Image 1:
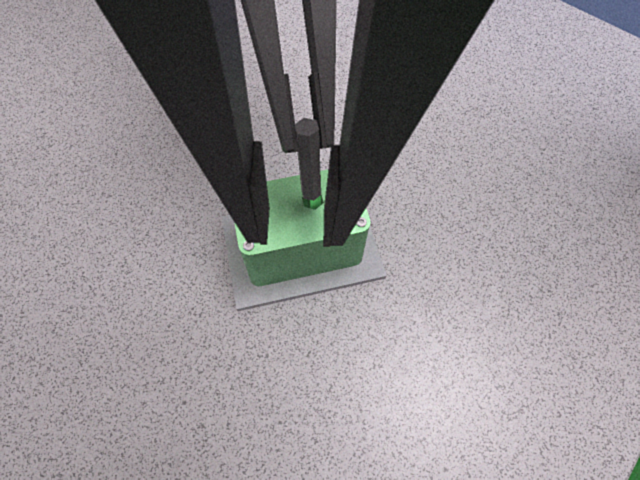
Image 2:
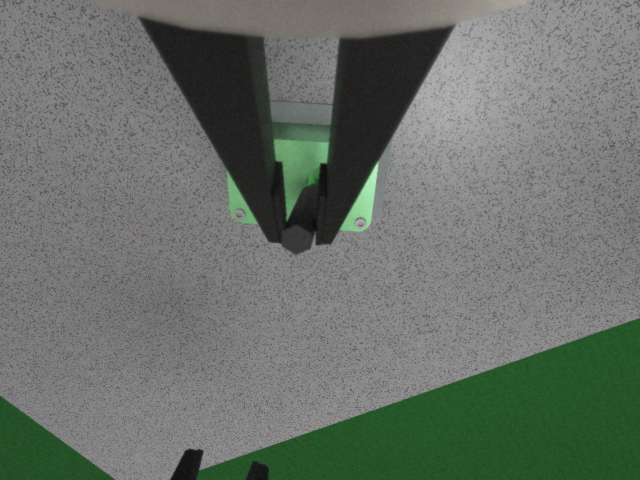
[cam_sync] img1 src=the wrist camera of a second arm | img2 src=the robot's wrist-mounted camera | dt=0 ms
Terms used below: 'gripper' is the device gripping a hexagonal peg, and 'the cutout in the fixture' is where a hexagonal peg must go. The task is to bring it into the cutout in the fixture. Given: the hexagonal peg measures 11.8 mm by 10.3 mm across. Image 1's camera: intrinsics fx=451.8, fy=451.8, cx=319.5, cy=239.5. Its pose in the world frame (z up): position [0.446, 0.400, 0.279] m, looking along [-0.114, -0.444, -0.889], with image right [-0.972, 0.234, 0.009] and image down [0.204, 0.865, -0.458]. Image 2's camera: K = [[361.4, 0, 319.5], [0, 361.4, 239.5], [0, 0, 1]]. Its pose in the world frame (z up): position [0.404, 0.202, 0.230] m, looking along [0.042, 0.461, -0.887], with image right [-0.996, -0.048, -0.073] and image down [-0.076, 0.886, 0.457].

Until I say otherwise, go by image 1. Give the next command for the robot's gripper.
Swing the hexagonal peg's back end 2° closer to the camera, pivoting on its tip. Shift the hexagonal peg 1 mm right and 3 mm farther from the camera. Then push it straight in.
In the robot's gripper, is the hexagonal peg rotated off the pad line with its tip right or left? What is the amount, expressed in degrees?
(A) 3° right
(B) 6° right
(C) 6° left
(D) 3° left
B
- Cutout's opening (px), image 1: (312, 200)
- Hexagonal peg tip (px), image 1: (311, 192)
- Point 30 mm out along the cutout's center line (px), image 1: (312, 169)
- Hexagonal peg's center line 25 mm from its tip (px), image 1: (309, 164)
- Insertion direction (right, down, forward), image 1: [-0.01, 0.46, 0.89]
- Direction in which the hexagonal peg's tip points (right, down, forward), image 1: [0.02, 0.49, 0.87]
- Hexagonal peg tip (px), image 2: (312, 195)
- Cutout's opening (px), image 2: (318, 180)
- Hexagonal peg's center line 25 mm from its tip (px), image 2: (306, 213)
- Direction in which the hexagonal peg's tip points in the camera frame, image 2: [0.09, -0.42, 0.90]
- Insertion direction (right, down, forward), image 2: [0.07, -0.46, 0.89]
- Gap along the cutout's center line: 13 mm
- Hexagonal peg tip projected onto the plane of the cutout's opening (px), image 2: (315, 186)
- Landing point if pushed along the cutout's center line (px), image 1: (311, 204)
